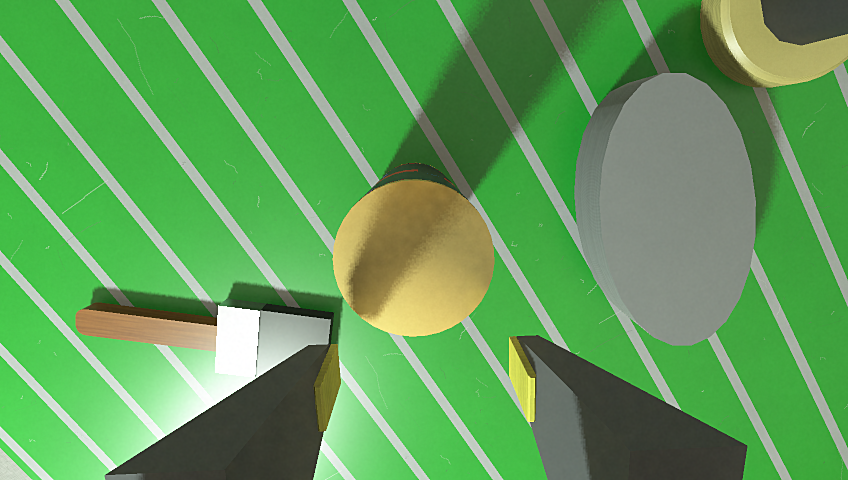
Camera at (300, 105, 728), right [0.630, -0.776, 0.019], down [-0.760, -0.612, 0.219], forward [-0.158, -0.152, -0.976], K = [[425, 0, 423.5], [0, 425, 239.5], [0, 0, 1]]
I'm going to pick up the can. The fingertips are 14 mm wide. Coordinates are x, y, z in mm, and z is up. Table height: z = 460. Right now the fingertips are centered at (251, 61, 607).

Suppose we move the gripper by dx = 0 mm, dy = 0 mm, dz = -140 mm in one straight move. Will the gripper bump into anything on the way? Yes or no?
Yes
